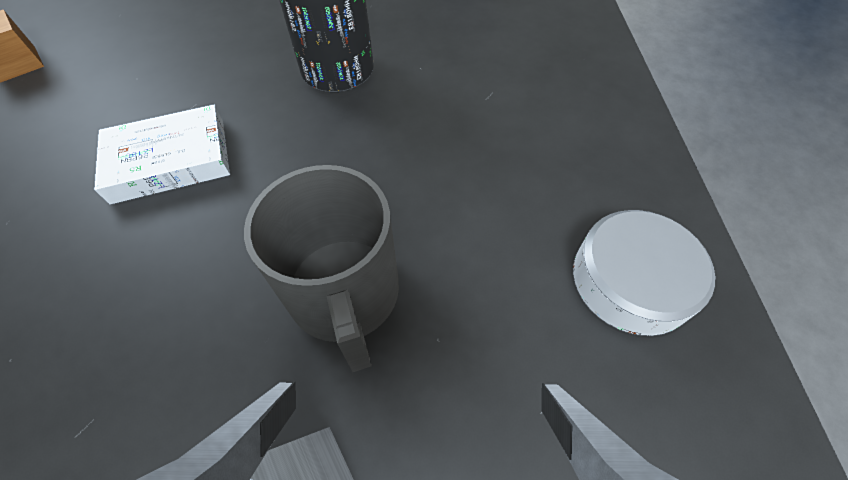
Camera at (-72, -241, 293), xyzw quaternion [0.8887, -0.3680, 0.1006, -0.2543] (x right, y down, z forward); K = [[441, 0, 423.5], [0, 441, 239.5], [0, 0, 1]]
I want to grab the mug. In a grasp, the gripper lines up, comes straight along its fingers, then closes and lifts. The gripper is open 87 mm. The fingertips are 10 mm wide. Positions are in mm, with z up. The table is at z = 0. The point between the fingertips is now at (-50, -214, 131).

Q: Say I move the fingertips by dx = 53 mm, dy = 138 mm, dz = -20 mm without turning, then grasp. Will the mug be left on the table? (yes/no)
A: yes
